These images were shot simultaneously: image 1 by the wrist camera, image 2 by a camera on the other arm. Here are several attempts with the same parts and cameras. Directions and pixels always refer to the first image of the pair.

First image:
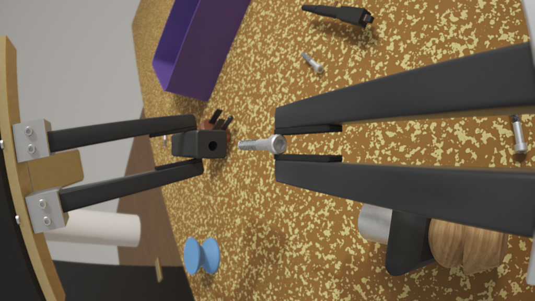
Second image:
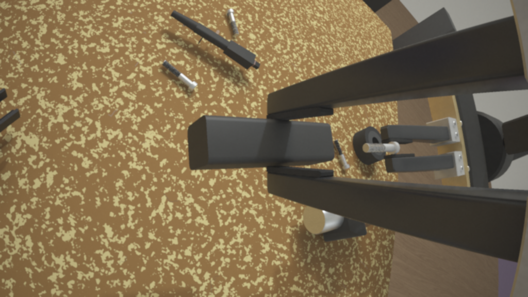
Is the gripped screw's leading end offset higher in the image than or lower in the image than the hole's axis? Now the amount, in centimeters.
0.00 cm
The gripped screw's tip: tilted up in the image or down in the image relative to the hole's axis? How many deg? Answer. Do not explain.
0.0°
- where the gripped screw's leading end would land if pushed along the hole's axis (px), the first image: (213, 146)

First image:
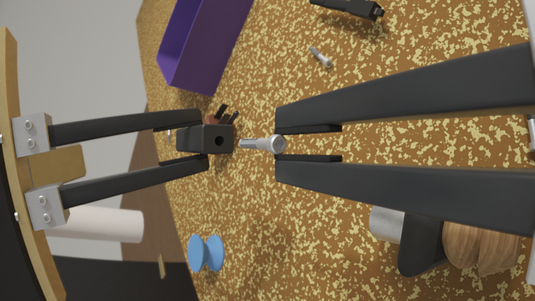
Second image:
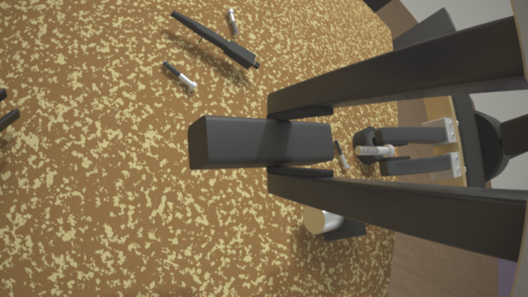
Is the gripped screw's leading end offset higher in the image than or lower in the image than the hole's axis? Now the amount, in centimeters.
lower, 0.12 cm
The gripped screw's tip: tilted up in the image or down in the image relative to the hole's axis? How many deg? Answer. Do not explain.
up, 0.9°
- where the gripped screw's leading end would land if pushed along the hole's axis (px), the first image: (219, 143)

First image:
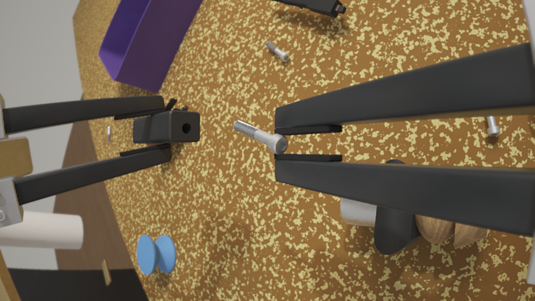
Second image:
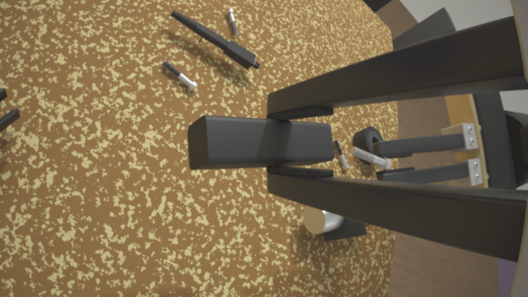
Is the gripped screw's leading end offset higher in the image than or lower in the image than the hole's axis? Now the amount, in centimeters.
lower, 0.09 cm
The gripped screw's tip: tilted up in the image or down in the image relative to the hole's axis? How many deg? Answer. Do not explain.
up, 17.2°
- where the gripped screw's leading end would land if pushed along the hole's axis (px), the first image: (198, 129)

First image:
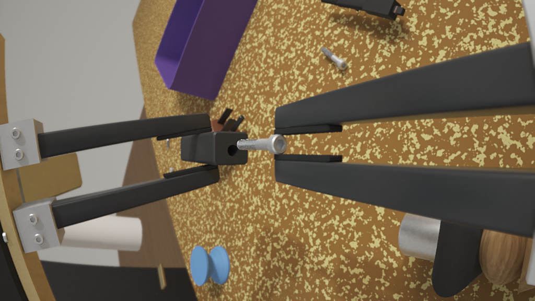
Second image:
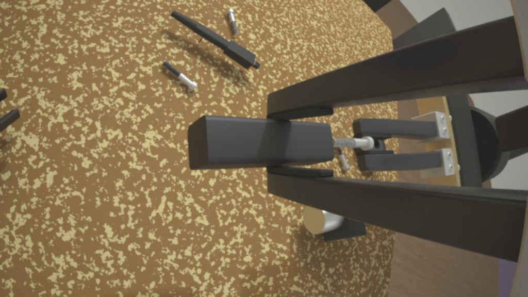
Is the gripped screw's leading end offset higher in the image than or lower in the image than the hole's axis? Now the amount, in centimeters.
higher, 0.22 cm
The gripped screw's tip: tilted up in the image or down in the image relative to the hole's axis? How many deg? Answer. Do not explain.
up, 0.5°
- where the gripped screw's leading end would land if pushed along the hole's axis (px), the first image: (232, 145)

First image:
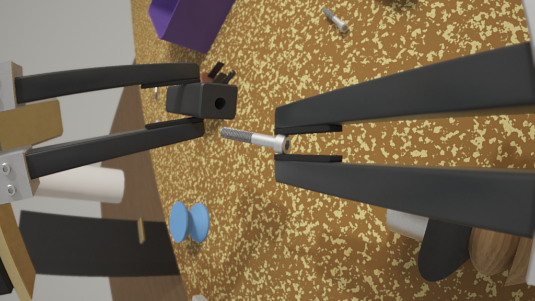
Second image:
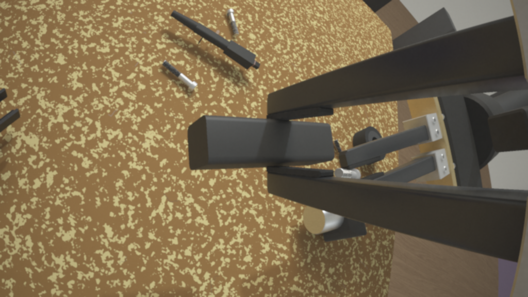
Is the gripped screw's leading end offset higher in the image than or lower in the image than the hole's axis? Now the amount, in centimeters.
lower, 1.02 cm
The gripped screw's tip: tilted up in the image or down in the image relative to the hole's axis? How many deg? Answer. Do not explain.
up, 0.4°
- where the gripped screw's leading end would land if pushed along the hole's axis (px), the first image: (214, 130)
